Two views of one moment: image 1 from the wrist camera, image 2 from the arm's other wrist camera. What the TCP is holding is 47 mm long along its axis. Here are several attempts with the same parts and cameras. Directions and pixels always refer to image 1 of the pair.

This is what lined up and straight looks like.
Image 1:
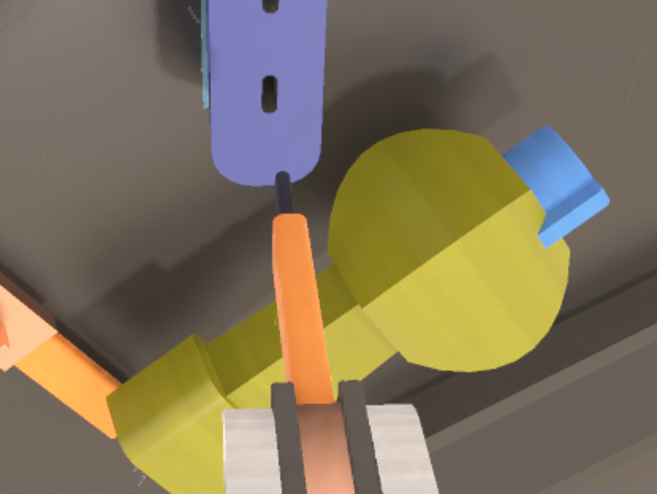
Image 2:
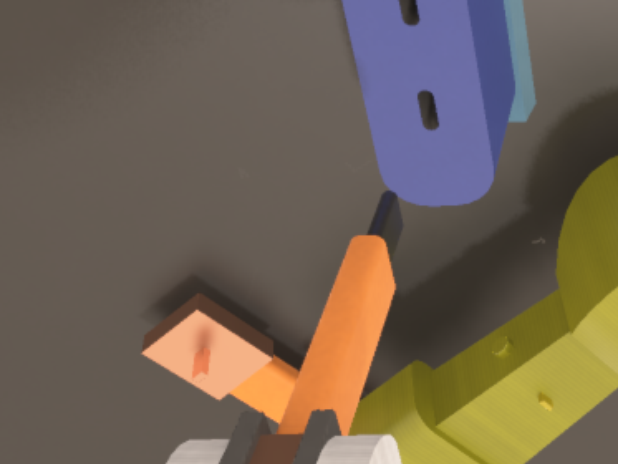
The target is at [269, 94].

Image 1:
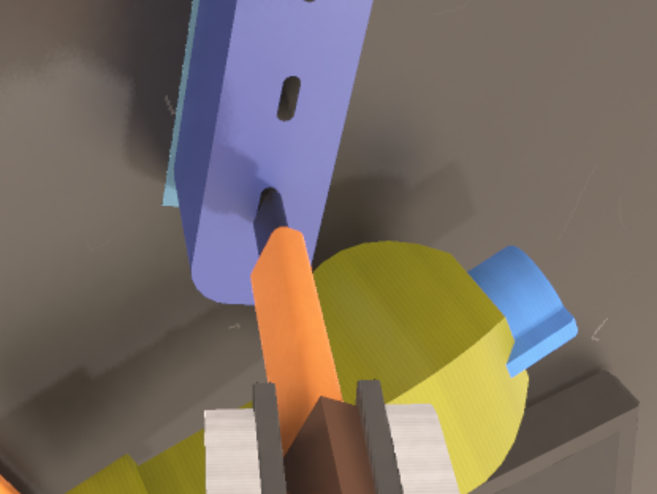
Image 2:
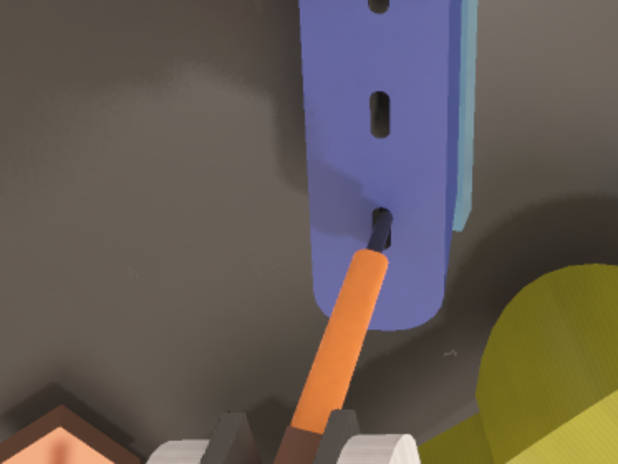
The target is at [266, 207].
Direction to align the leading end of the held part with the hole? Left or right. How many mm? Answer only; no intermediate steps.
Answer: 0.0 mm
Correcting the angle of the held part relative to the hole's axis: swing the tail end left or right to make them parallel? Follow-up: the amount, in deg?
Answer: Right, 3 deg
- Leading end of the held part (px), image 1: [266, 209]

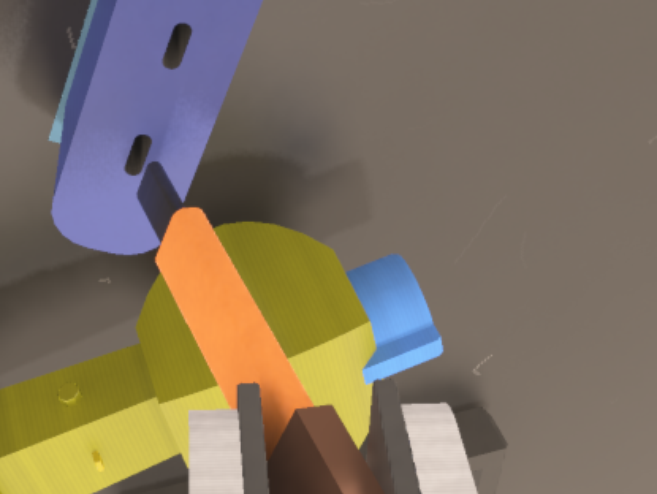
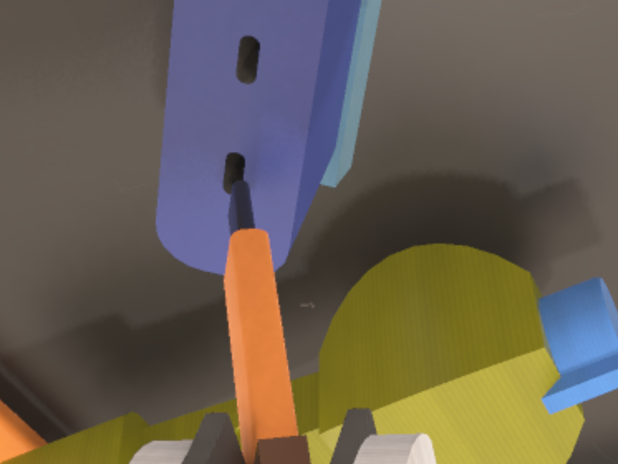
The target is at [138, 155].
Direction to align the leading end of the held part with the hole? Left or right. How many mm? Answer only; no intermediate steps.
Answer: Left, 1.1 mm
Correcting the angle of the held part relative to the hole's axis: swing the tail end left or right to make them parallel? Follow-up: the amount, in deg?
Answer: Left, 22 deg
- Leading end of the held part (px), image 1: [148, 179]

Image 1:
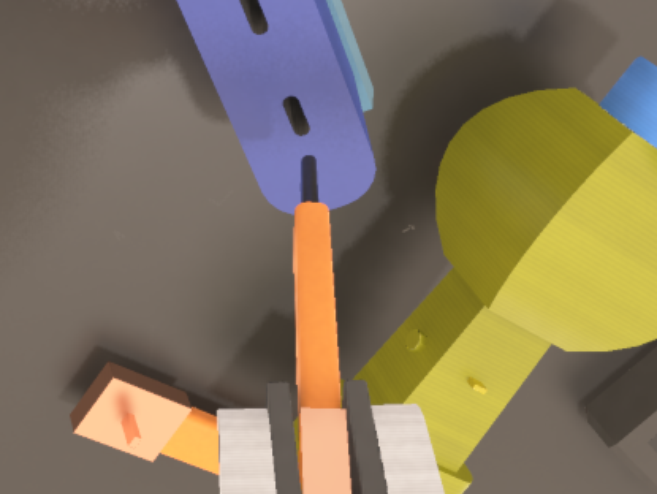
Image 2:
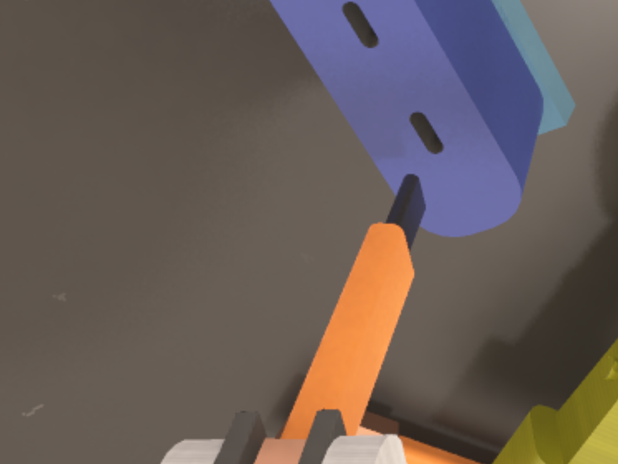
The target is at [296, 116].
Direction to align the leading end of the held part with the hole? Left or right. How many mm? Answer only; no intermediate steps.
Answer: Left, 0.4 mm
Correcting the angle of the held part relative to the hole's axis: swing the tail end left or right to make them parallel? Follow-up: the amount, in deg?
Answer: Right, 4 deg
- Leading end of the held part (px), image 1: [308, 172]

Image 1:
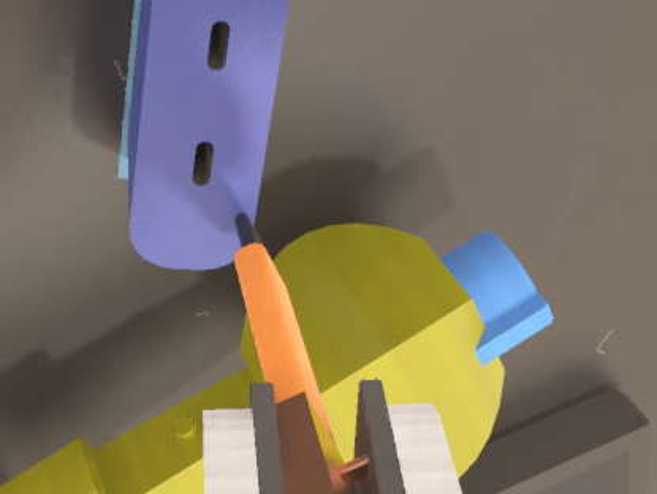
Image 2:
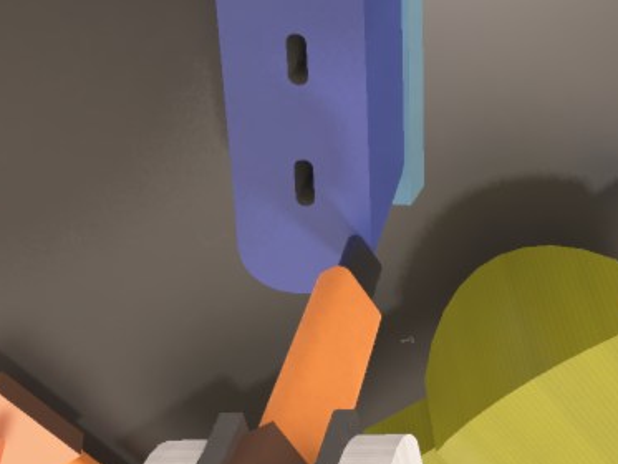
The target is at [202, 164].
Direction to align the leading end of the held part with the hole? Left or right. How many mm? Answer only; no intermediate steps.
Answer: Left, 3.7 mm
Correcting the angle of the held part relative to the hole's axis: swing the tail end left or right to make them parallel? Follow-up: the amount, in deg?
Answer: Left, 3 deg
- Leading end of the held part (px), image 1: [248, 231]
